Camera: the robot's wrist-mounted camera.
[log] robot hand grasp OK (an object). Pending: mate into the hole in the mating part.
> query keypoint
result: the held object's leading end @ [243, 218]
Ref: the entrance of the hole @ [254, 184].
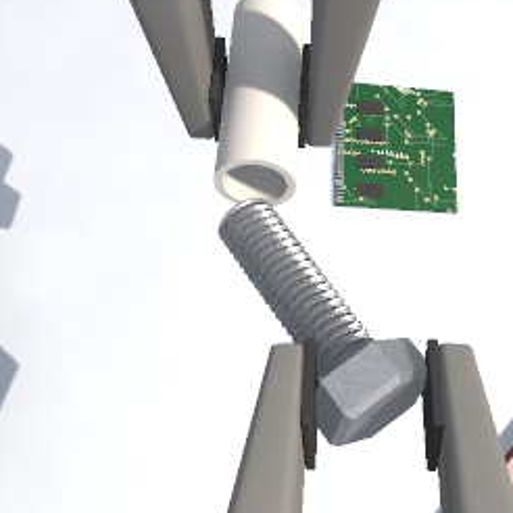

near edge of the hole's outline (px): [256, 164]
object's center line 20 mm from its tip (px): [298, 293]
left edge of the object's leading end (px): [217, 228]
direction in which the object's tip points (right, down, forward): [-0.56, -0.71, 0.43]
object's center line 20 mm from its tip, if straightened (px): [235, 310]
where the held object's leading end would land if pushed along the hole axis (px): [246, 191]
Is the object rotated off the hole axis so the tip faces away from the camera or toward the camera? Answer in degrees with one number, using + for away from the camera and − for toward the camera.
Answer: 8
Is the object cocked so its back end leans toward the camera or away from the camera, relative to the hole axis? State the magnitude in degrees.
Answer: toward, 8 deg
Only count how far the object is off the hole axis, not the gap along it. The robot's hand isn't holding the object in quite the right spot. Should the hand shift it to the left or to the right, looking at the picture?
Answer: It should shift it to the right.
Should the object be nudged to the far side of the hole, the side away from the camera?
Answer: No
